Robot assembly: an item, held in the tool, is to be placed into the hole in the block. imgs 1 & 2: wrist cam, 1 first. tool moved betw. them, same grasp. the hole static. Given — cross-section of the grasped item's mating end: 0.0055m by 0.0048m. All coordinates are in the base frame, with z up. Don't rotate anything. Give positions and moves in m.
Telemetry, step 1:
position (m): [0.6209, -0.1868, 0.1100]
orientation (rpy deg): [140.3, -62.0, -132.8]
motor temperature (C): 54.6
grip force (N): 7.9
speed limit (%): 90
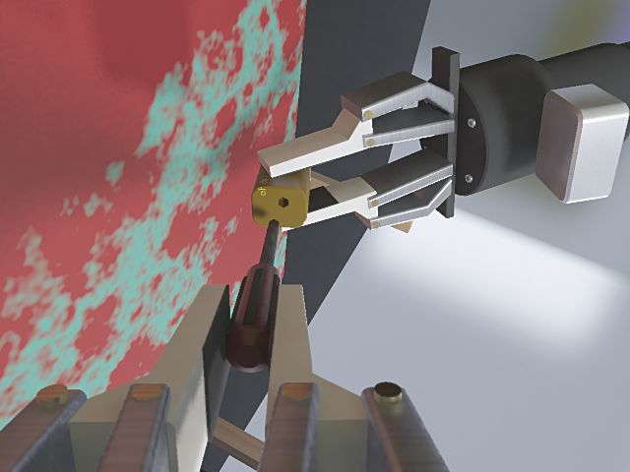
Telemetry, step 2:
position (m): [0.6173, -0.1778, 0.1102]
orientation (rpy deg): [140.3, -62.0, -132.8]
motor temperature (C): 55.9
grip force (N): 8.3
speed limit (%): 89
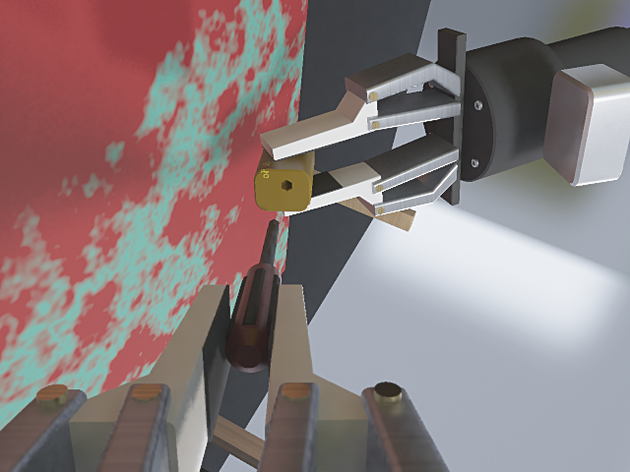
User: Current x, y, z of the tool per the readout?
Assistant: [0.6173, -0.1778, 0.1102]

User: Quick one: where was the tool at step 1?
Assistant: [0.6209, -0.1868, 0.1100]
